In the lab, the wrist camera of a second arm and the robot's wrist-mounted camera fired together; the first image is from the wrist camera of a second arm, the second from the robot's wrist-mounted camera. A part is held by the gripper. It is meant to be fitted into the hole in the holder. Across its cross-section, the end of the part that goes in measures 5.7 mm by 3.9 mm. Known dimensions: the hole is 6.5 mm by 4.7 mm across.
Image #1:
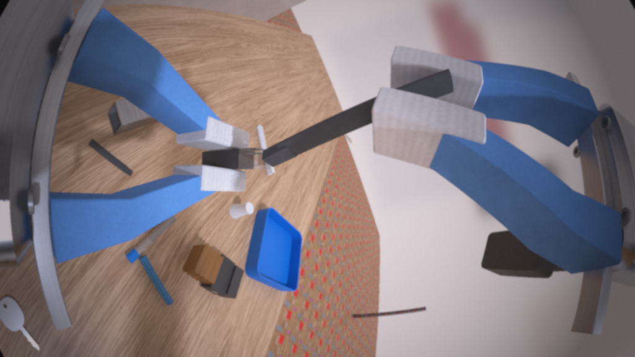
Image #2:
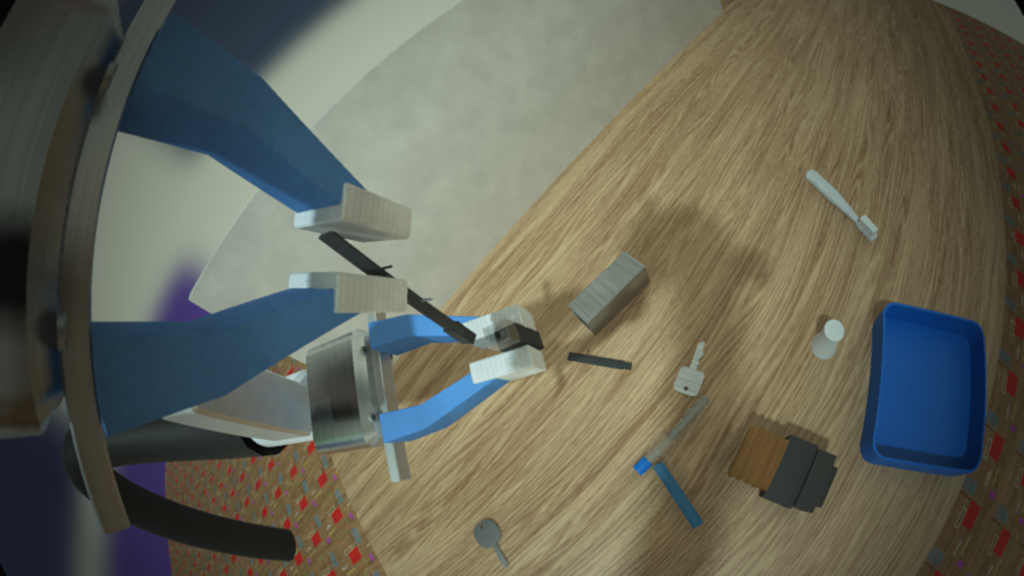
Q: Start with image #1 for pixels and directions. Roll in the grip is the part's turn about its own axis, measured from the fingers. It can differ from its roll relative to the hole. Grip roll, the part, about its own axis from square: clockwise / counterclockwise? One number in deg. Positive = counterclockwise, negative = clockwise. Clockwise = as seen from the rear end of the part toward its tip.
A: 5
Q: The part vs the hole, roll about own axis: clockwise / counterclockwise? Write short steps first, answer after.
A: Across its tip, its midline runs from (262, 155) to (273, 162)
Matched to the hole, that would run from (262, 158) to (272, 159)
So it's rolled about 27° clockwise
Answer: clockwise
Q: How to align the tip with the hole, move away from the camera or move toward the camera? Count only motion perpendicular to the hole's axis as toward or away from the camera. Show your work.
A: Image #1: tip at (267, 159), hole at (263, 159)
Image #2: tip at (469, 339), hole at (495, 333)
Let g be the gap along the axis, d the offset away from image #1's camera, and s the offset downward in image #1
s ≈ 0.1 mm
In image #1 it looks 1.6 mm out along the axis: 0.79 g + 0.61 d = 1.6
In image #2 it looks 8.3 mm out along the axis: 0.51 g - 0.63 d - 0.58 s = 8.3
Solving: g = 7.5 mm, d = -7.2 mm
Answer: away
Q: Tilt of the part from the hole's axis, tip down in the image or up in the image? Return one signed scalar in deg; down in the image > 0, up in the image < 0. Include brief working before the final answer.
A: Tip at (267, 159)
50 mm back along its center line: (409, 96)
If it were straight, that would be at (422, 159)
The difference has a component of 63.4 px up in the image
At about 3.63 px/mm, that's 63.4 / 3.63 = 17.5 mm
Its rear end leans asin(17.5 / 50) = 20° that way, so its tip points down in the image
Answer: 20
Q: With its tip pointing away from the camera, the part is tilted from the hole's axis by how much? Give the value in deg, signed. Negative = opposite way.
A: 1
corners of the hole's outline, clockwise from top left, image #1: (258, 152), (268, 153), (267, 165), (257, 164)
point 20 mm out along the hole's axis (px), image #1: (308, 158)
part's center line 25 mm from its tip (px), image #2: (420, 304)
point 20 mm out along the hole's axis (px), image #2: (465, 323)
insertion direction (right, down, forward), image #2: [0.44, 0.24, 0.87]
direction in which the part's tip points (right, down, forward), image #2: [0.55, 0.51, 0.66]
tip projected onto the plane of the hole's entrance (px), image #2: (480, 342)
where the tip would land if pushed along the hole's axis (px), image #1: (251, 159)
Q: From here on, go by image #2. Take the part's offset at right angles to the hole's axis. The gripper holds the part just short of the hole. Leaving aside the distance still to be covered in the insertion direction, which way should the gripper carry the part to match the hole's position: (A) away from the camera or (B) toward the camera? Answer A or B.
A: B
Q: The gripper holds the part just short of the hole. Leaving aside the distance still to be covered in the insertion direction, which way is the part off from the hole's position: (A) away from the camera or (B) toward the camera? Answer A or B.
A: A
